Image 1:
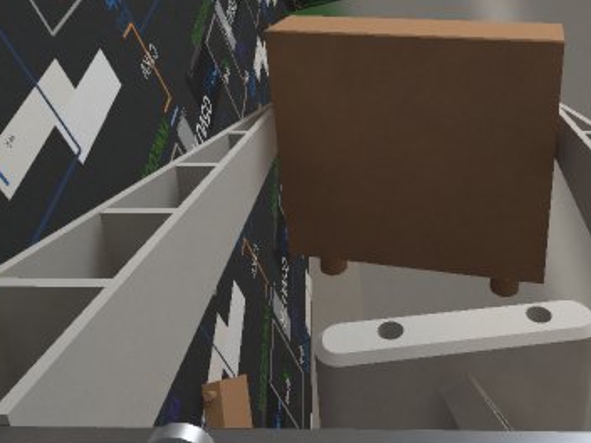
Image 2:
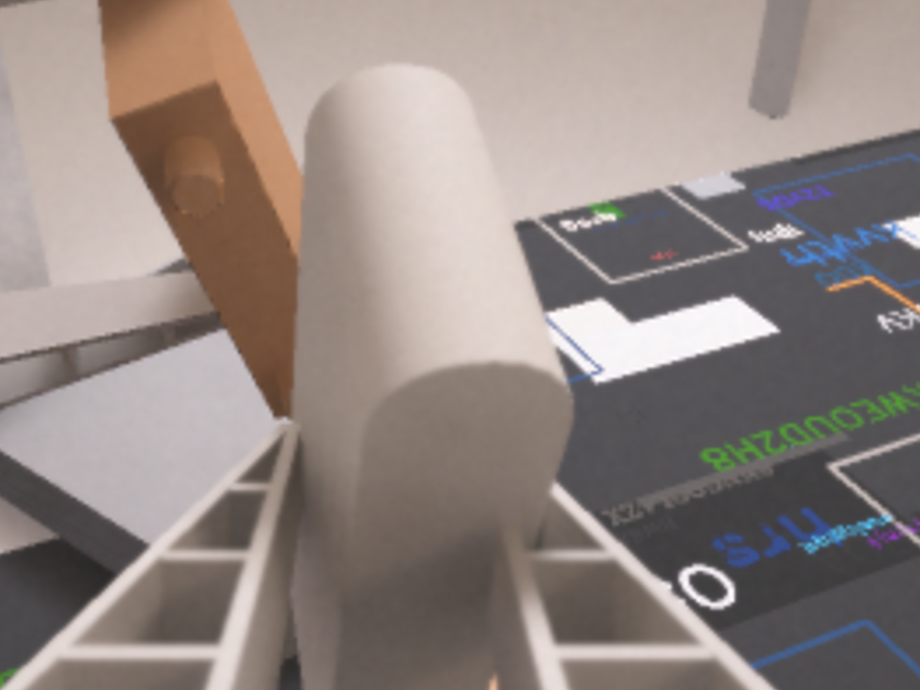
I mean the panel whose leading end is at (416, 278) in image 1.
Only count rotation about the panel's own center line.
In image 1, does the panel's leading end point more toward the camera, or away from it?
Away

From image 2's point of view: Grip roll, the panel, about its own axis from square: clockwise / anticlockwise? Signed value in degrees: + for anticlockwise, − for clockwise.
11

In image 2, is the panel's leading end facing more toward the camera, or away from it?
Toward

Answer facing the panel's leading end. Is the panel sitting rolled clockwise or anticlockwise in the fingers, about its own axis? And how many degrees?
11 degrees anticlockwise

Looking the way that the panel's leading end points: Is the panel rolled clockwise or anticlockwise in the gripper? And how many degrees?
11 degrees clockwise

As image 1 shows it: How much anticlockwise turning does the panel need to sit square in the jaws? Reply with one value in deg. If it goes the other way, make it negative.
11
